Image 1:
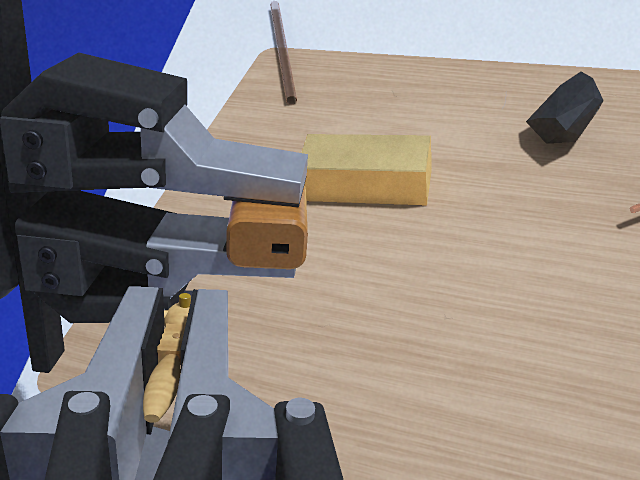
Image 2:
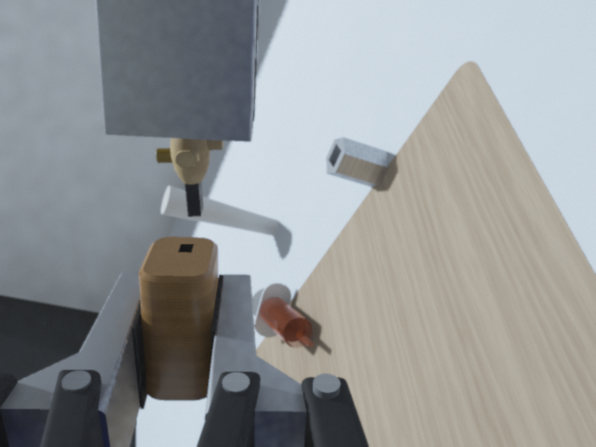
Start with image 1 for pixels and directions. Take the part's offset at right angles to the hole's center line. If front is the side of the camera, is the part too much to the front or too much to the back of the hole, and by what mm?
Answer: Too much to the back, 7 mm.
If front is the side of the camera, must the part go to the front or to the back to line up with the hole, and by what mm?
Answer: To the front, 7 mm.
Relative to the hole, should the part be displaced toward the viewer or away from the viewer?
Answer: Toward the viewer
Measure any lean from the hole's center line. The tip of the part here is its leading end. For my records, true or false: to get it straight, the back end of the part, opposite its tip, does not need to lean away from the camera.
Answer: False
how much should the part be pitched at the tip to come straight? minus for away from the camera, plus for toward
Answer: +3.0°
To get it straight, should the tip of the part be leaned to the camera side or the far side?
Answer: Lean it 3.0° to the camera side.
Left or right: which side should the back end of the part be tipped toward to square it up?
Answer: Right
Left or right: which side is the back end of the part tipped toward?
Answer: Left
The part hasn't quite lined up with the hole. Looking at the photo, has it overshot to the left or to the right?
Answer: It has overshot to the left.
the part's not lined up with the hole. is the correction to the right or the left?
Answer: to the right
